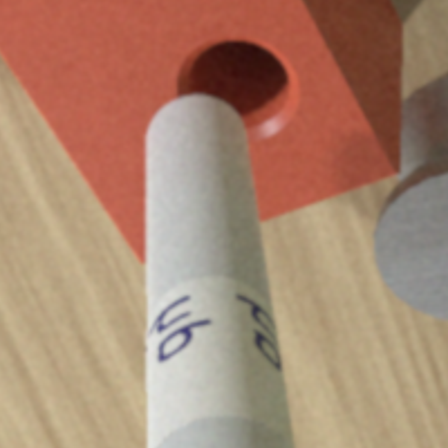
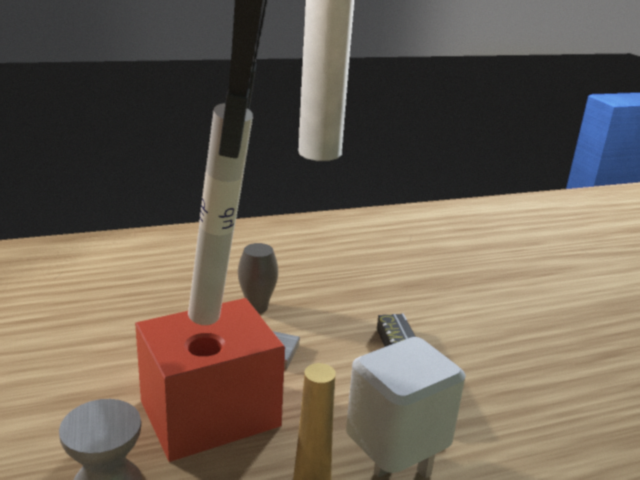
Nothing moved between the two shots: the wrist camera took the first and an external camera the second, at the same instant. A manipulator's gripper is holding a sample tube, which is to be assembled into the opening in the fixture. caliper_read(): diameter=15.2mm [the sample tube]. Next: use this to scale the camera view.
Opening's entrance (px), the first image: [237, 90]
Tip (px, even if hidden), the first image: [196, 138]
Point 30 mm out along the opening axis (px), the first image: [216, 199]
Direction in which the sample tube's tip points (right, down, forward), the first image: [0.00, -0.46, 0.89]
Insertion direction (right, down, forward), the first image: [0.15, -0.58, 0.80]
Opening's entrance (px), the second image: [204, 344]
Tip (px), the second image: [203, 315]
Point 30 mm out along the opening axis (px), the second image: [203, 291]
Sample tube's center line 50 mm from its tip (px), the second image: [215, 232]
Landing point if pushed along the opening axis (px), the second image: [204, 338]
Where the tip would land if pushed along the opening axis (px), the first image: [206, 93]

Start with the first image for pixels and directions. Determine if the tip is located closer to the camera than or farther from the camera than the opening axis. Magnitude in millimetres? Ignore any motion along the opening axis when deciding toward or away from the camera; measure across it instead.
Farther, 1.8 mm

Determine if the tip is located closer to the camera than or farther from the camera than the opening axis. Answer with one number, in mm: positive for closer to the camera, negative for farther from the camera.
-1.8

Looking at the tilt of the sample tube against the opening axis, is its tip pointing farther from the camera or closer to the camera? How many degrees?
Farther, 10 deg

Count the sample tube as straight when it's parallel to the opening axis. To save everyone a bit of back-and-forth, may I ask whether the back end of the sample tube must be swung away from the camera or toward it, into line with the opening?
Away

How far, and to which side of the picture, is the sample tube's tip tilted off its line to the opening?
7° to the left

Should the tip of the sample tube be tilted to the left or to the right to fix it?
The tip should be tilted to the right.

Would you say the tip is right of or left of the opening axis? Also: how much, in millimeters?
Left, 4.7 mm

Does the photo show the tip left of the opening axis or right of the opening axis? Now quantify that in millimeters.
Left, 4.7 mm

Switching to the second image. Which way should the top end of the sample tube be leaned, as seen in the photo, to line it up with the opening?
Left

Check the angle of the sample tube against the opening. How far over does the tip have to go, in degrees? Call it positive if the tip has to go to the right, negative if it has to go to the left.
+7°
